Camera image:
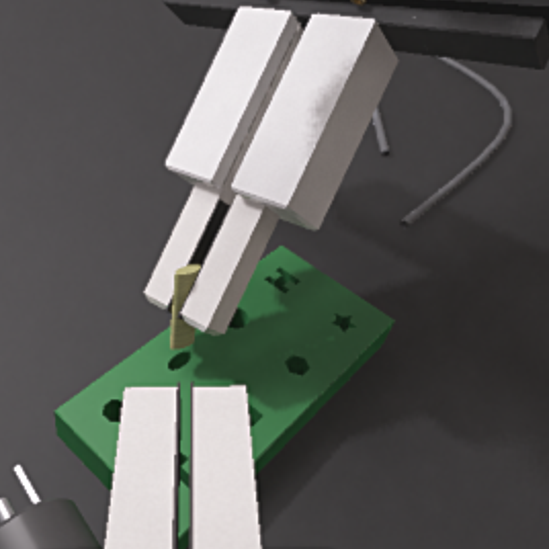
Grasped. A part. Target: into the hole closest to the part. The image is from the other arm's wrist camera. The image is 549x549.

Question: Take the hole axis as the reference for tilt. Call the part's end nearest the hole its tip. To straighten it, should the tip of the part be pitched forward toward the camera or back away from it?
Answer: The tip should be pitched back away from the camera.
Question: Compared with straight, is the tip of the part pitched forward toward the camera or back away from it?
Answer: The tip is pitched forward toward the camera.
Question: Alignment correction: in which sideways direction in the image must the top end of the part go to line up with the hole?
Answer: Right
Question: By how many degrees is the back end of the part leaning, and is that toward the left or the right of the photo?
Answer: 3°, toward the left.
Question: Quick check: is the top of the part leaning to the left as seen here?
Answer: Yes.
